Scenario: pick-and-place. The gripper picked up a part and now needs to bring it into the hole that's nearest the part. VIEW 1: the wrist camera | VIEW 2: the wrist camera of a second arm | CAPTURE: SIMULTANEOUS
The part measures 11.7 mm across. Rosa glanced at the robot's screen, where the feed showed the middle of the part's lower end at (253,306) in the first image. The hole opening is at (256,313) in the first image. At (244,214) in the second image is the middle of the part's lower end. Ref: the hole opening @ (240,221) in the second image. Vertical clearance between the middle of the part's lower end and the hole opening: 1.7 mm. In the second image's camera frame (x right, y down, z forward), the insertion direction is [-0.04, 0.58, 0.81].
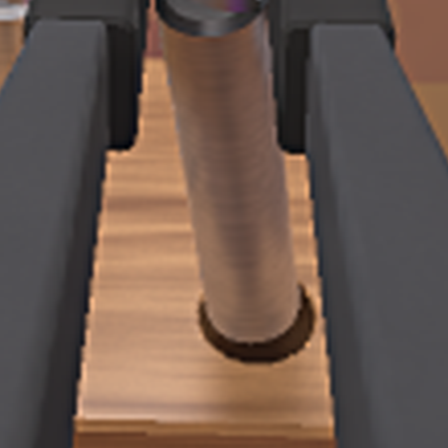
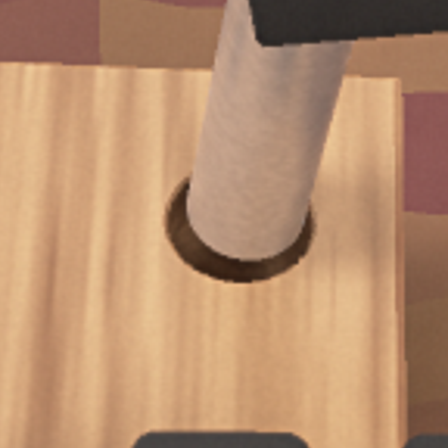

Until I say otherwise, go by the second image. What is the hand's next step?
Swing the part's upper end 5° left and 5° away from the camera, pivoting on its leading end. Then guide it straight in.
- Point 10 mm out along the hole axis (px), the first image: (256,256)
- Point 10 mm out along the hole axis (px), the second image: (243,159)
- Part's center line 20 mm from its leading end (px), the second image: (271,101)
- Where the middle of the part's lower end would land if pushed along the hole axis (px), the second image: (243,225)
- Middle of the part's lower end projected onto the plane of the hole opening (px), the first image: (253,316)
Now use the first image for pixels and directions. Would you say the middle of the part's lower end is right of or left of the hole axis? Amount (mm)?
Left, 0.5 mm
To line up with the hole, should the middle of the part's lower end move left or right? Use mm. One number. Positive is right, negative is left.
0.5
